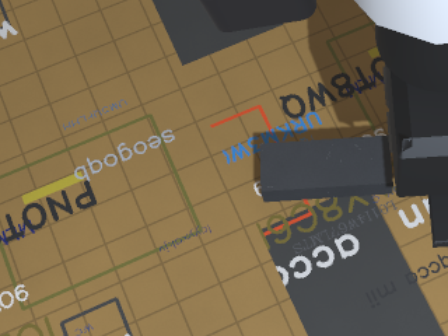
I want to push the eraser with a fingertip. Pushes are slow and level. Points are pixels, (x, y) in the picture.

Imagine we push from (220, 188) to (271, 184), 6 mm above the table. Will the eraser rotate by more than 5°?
No.
